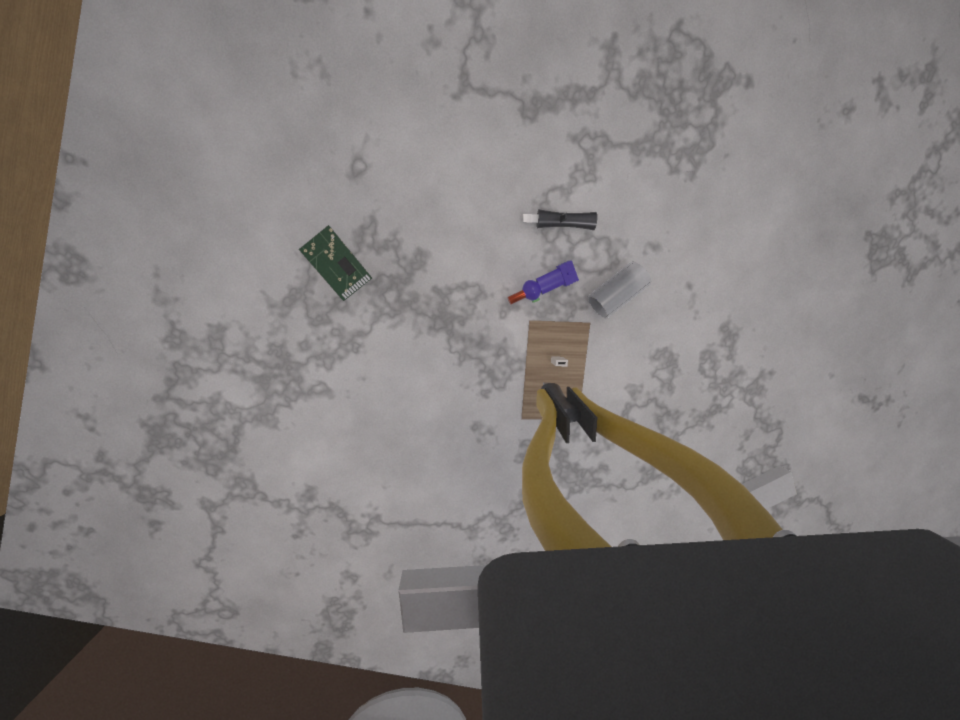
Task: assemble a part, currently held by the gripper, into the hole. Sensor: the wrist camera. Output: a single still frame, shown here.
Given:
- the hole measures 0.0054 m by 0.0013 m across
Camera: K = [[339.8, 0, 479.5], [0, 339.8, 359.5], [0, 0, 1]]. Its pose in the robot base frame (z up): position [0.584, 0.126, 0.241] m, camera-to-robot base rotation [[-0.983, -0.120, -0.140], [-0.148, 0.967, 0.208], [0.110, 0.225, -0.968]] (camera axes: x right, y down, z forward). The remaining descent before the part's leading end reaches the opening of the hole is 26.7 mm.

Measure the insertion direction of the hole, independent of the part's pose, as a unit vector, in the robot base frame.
[0.00, 0.00, -1.00]
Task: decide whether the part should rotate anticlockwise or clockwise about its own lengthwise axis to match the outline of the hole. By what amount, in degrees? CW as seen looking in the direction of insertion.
Unclear from this view: probably between 28.0° clockwise and 6.0° anticlockwise. I'd look again from closer, or from another side.
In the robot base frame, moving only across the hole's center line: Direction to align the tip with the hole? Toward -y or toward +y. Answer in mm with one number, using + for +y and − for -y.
-9
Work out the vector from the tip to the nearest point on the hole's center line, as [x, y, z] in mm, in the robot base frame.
[-17.7, -9.0, 0.0]
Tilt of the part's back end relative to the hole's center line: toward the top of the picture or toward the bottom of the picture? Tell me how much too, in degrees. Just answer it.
down, 1.5°
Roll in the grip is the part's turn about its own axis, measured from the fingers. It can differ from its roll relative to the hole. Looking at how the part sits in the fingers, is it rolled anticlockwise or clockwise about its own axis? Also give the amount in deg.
Can't tell exactly from this view: somewhere between 21.0° clockwise and 13.0° anticlockwise. A closer look or another angle would help.
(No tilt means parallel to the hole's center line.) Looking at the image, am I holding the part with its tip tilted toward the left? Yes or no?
No
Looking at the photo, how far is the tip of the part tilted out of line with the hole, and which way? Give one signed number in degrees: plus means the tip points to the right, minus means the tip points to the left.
3.8°
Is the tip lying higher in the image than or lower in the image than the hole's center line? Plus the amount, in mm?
lower, 6 mm
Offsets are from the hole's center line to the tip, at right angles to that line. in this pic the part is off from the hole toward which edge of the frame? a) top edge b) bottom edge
b
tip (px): [546, 383]
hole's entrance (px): [561, 363]
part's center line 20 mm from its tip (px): [555, 394]
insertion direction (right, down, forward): [-0.11, -0.23, 0.97]
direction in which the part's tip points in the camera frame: [-0.04, -0.25, 0.97]
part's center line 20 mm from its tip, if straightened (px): [557, 393]
